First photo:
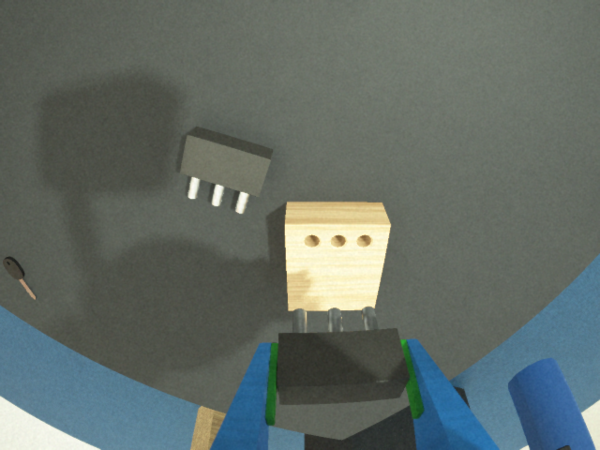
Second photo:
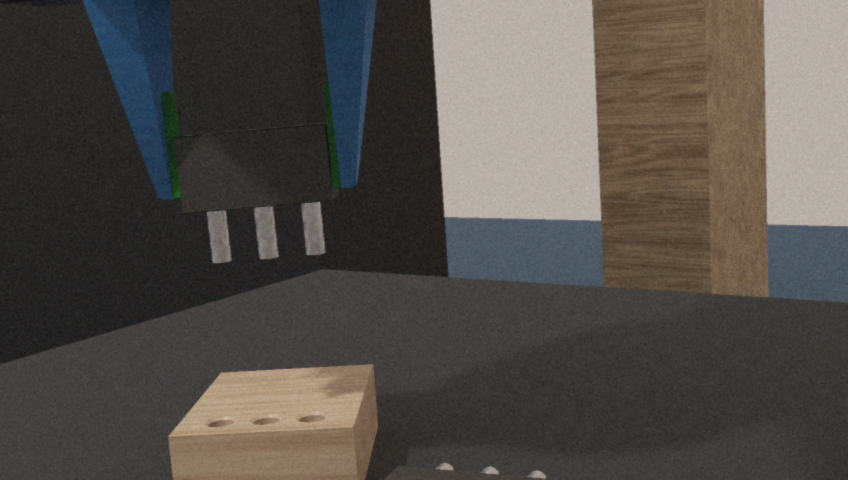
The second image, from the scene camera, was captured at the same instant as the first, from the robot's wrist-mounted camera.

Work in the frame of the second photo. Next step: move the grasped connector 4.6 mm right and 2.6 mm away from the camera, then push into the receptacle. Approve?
No. That move goes the wrong way. Shift the grasped connector 4.6 mm left and 2.6 mm away from the camera. Then guide it straight in.
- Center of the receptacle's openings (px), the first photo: (338, 242)
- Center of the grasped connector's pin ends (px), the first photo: (333, 311)
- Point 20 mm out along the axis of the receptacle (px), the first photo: (342, 271)
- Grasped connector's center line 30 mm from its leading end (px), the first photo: (342, 387)
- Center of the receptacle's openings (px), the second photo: (266, 419)
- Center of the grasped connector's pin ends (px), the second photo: (268, 257)
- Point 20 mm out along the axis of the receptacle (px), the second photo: (258, 345)
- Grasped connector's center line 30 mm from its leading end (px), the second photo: (255, 138)
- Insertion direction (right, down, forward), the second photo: [0.07, 0.99, 0.15]
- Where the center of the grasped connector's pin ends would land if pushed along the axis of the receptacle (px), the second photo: (284, 420)
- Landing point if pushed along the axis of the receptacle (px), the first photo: (327, 239)
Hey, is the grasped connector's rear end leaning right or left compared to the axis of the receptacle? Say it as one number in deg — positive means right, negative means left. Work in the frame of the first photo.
+1
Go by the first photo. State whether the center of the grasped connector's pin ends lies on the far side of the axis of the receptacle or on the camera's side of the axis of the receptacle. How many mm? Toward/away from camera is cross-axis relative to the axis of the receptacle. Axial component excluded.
Camera's side, 2.3 mm
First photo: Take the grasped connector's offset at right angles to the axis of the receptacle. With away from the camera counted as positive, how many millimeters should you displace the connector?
2.3 mm
